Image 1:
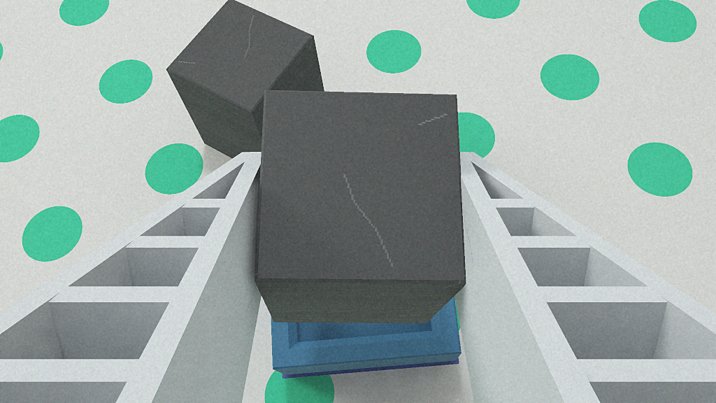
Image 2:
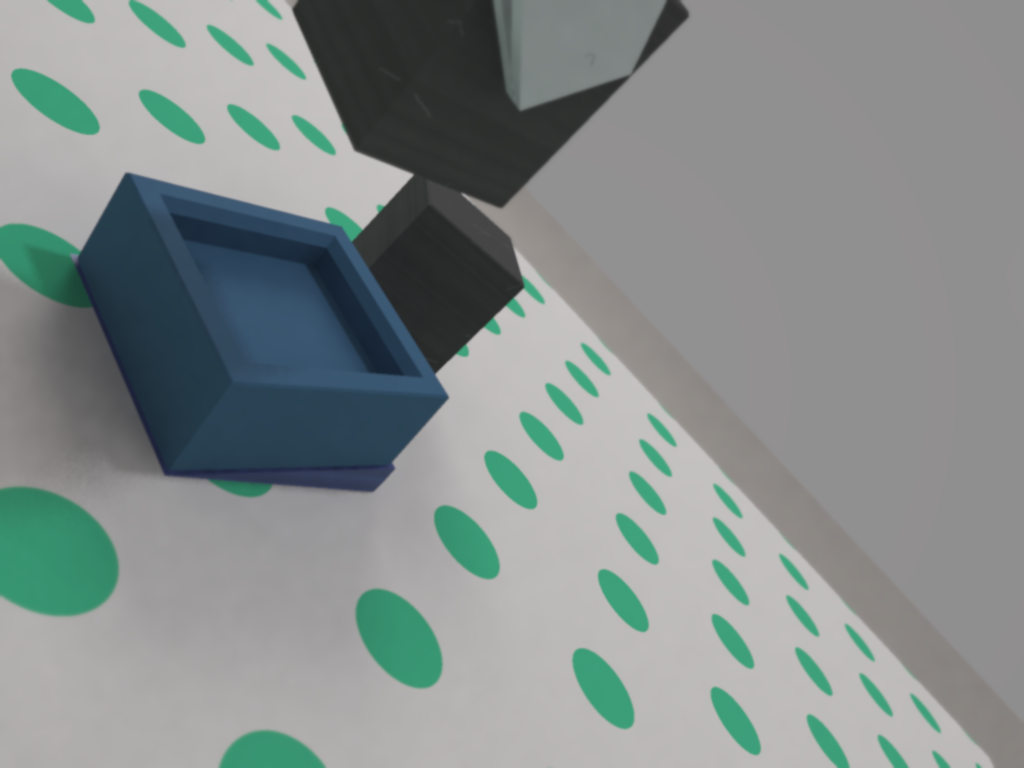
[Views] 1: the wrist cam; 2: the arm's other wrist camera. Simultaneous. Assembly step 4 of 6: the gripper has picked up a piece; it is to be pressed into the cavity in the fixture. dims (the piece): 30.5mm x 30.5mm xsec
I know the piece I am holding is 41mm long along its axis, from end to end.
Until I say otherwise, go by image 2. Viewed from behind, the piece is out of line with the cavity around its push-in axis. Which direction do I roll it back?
Counterclockwise
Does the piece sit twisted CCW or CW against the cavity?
It sits twisted 4° CW.
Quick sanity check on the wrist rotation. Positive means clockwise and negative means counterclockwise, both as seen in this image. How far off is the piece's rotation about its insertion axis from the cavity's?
4°
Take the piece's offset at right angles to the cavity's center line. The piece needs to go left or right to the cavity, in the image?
Right
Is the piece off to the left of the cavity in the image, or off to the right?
It's off to the left.
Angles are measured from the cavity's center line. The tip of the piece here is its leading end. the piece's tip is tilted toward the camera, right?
no
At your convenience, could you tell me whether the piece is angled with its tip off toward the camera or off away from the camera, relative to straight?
Away
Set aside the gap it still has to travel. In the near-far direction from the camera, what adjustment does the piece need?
Move it farther from the camera.
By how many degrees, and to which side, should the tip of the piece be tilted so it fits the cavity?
4° to the right
